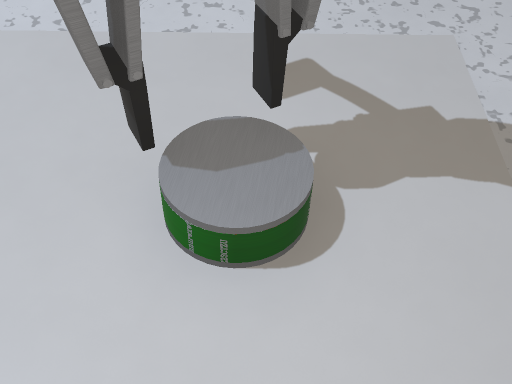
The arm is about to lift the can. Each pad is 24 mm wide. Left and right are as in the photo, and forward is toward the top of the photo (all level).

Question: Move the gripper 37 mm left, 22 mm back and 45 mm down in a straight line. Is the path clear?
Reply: No
